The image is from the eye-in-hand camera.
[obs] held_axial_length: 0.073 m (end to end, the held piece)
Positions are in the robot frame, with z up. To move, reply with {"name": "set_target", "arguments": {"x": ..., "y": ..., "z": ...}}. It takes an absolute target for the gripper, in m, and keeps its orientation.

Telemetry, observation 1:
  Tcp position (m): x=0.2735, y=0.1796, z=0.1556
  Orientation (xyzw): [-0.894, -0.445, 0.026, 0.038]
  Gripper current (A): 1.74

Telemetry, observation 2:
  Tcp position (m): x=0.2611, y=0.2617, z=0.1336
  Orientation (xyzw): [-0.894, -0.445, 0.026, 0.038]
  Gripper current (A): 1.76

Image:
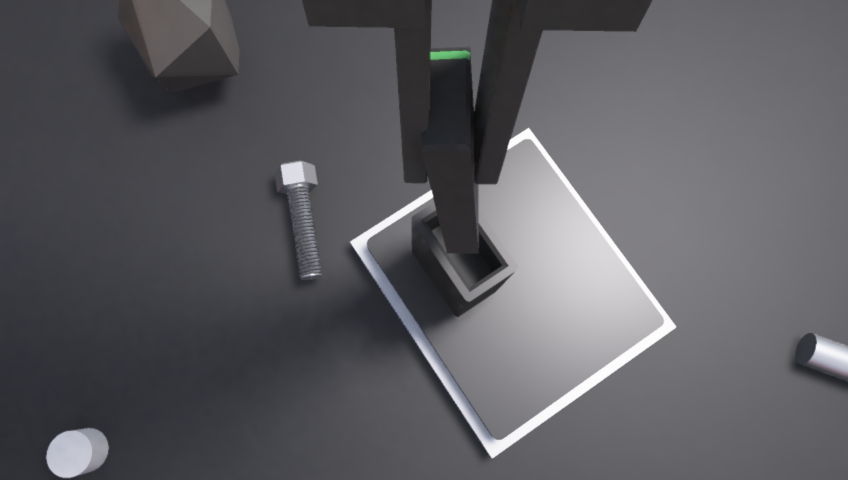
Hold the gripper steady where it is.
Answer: {"name": "set_target", "arguments": {"x": 0.2611, "y": 0.2617, "z": 0.1336}}
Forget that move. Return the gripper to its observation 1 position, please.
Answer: {"name": "set_target", "arguments": {"x": 0.2735, "y": 0.1796, "z": 0.1556}}
